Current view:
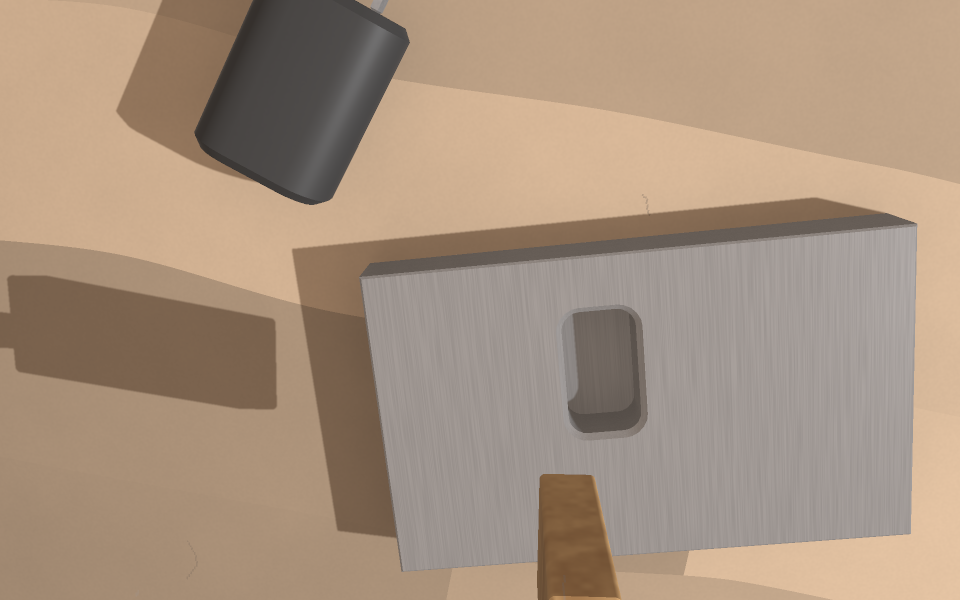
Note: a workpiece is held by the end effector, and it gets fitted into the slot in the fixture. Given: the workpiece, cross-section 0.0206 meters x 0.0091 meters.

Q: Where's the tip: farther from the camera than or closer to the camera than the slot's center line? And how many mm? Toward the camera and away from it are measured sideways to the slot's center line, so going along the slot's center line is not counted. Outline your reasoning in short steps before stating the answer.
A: Tip at (565, 531), slot at (602, 374)
Gap along the axis ≈ 39.4 mm
Pushed straight in, it lands at (553, 435)
Its miss has a component of 51.2 px farther from the camera
Scale that way ≈ 4.48 px/mm
Offset = 51.2 / 4.48 = 11.4 mm
=> 11.4 mm farther
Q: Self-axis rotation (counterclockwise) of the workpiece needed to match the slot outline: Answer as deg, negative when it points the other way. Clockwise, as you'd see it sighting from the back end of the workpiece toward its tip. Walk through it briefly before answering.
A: Across its tip, its midline runs from (538, 530) to (592, 531)
Matched to the slot, that would run from (538, 533) to (592, 529)
So it's rolled about 6° clockwise
=> 6
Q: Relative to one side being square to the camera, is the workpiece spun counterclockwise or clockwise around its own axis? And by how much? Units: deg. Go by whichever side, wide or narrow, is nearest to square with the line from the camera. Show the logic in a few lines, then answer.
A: Across its tip, its midline runs from (538, 530) to (592, 531)
Square to the camera, that would run from (538, 533) to (592, 528)
So it's rolled about 8° clockwise
=> 8° clockwise
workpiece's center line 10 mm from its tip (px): (569, 562)
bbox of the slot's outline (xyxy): [560, 308, 643, 436]
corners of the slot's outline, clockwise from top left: (560, 315), (635, 308), (643, 430), (570, 436)
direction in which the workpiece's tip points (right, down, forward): [0.04, -0.22, 0.98]
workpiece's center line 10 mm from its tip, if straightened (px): (569, 564)
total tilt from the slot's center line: 2°
